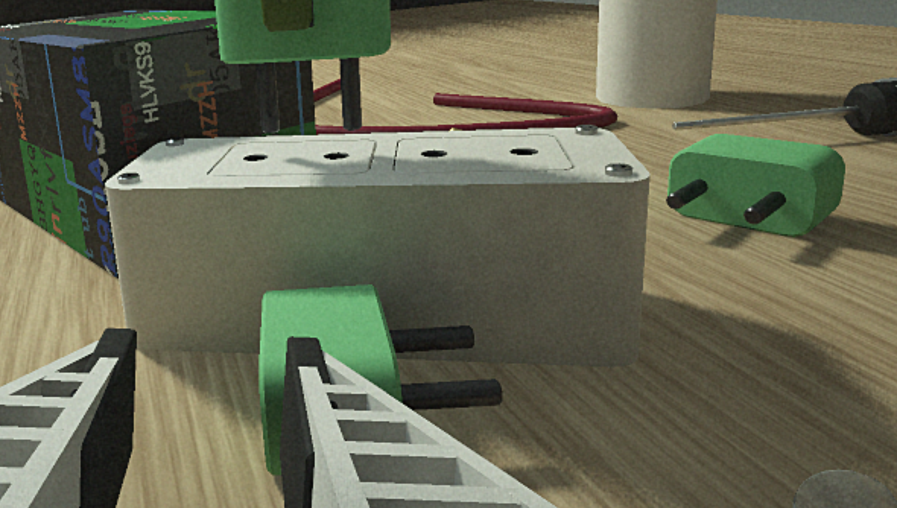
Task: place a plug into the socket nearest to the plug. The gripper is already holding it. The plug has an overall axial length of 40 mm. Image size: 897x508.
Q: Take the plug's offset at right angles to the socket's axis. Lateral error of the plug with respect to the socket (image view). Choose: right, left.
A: Right

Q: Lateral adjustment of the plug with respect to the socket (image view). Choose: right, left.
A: Left

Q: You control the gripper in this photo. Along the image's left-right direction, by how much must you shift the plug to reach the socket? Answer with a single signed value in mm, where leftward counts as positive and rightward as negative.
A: +4 mm
